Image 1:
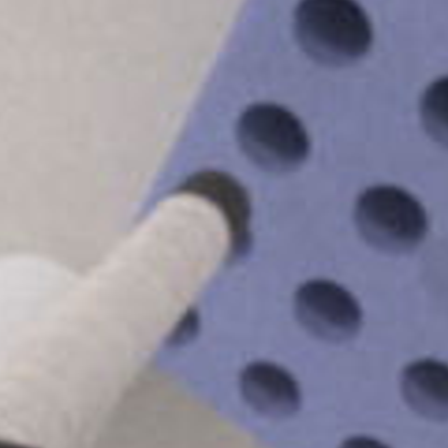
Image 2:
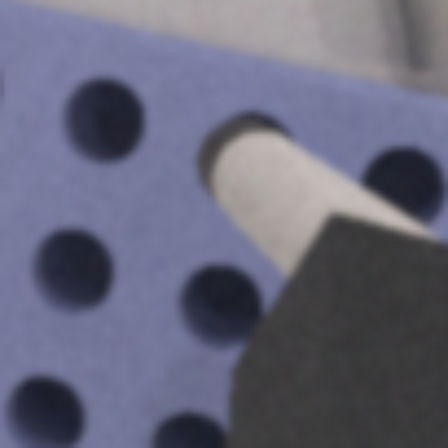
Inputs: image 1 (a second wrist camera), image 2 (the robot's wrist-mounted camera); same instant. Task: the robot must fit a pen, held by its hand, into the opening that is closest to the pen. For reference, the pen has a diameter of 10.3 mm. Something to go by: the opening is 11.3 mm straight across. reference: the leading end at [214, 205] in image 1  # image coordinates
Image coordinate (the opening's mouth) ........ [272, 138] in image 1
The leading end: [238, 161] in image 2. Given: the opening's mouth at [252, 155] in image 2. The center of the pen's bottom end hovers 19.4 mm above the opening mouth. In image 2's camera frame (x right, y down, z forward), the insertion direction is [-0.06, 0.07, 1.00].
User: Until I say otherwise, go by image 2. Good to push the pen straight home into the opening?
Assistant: Not yet. Tilt the pen's tail end 15.9° left and 5.7° up in the image, pivoting on its leading end. Then guide it straight in.
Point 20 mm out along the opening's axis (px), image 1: [214, 209]
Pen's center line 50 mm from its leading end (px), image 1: [80, 359]
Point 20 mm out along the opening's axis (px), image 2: [237, 164]
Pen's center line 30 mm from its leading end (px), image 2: [295, 209]
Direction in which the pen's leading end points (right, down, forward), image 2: [-0.33, -0.03, 0.94]
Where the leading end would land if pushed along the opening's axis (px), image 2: [252, 153]
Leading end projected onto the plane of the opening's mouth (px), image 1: [270, 137]
